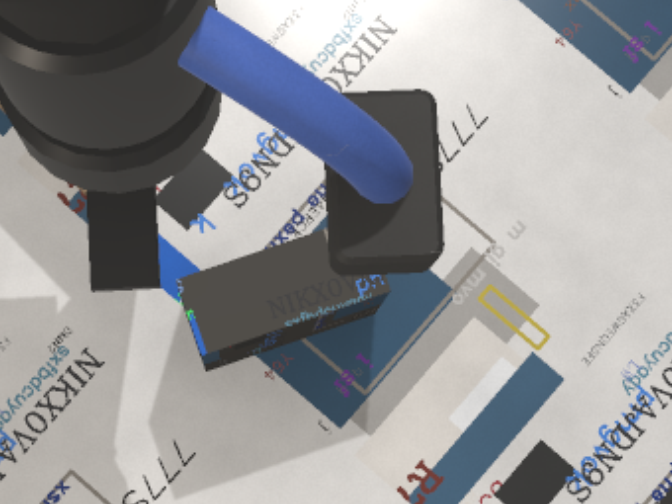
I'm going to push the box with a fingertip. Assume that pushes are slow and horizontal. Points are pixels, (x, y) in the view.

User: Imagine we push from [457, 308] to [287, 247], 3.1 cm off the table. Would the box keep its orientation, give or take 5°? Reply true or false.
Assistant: false

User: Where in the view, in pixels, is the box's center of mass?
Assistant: [280, 297]
